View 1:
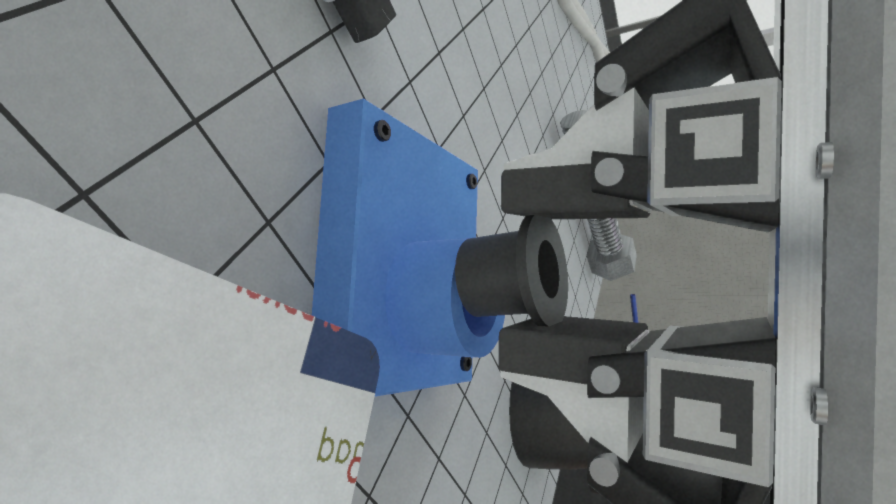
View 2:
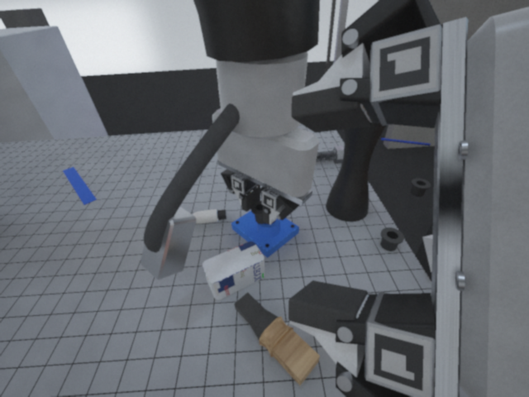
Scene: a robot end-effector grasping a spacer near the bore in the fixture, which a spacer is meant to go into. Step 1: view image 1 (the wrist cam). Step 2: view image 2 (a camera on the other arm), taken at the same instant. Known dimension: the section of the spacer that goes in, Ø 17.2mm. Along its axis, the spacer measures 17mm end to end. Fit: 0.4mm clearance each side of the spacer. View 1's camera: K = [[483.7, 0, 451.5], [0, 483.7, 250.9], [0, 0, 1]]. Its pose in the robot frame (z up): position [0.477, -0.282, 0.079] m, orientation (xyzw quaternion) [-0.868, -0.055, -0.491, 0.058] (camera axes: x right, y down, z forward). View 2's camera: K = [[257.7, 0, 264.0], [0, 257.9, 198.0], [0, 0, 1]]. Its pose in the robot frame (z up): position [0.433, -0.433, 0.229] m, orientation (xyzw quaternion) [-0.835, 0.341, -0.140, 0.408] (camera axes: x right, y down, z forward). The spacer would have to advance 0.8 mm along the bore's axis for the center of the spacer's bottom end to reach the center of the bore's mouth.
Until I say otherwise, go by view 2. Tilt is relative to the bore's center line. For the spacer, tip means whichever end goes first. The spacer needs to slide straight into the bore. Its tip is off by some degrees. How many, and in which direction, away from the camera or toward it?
3 degrees, toward the camera.

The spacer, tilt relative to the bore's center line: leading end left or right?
Right

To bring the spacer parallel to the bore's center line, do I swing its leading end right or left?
Left

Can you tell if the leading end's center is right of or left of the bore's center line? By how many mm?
Left, 6 mm

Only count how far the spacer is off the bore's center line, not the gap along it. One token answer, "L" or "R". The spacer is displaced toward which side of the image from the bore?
L

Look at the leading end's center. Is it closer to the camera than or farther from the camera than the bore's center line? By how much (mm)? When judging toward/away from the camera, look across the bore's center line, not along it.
0 mm
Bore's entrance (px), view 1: (481, 296)
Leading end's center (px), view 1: (475, 277)
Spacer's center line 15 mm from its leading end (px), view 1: (540, 270)
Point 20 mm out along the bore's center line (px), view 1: (568, 297)
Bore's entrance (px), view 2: (268, 219)
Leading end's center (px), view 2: (262, 218)
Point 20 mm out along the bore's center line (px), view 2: (267, 205)
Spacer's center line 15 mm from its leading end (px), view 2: (261, 208)
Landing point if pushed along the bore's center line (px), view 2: (262, 219)
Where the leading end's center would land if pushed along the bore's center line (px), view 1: (472, 277)
